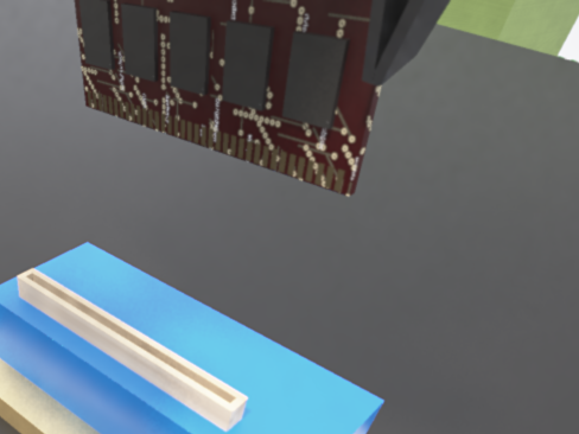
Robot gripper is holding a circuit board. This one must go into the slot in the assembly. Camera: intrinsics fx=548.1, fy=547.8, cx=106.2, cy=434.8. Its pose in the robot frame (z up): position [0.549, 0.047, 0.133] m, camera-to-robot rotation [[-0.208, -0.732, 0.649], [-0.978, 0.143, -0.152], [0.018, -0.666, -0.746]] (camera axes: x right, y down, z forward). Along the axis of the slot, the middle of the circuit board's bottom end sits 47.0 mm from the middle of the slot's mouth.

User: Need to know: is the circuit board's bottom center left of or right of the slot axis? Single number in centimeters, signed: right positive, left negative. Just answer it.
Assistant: 1.43
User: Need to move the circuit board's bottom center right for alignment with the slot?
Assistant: No
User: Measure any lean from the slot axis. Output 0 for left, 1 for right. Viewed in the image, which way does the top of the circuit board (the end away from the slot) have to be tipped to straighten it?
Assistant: 1
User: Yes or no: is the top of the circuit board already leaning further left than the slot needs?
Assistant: yes
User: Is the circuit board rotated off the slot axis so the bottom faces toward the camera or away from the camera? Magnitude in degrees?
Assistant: 1.0 deg away
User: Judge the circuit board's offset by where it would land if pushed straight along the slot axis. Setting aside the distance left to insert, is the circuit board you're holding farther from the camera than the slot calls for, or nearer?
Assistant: Farther
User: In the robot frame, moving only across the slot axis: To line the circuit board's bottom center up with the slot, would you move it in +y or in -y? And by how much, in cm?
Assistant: 1.49 cm +y
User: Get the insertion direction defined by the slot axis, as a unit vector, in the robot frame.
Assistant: [0.00, 0.00, -1.00]
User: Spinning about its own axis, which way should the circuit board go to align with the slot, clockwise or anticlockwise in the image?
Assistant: It should go anticlockwise.
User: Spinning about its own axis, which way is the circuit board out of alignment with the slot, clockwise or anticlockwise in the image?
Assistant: It's out clockwise.
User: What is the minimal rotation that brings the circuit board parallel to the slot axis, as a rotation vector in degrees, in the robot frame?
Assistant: [6, -1, 0]
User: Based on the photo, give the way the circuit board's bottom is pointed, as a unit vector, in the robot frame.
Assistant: [-0.02, -0.11, -0.99]
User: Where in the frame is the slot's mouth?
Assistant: (119,330)
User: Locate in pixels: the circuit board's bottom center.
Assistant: (196,142)
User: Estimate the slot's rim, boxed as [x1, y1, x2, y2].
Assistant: [26, 273, 235, 402]
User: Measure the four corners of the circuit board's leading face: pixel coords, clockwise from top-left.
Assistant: (89,108), (94,106), (346,191), (341,194)
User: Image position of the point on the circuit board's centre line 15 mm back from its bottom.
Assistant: (198,59)
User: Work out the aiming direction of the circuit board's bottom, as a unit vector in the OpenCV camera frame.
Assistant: [0.09, 0.66, 0.75]
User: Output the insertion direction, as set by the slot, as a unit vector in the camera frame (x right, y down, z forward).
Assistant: [-0.02, 0.67, 0.75]
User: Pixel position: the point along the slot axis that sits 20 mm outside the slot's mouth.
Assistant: (122,263)
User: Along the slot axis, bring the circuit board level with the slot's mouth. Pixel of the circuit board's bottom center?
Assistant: (172,324)
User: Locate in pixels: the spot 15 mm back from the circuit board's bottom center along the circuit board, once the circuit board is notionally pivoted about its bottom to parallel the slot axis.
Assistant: (207,58)
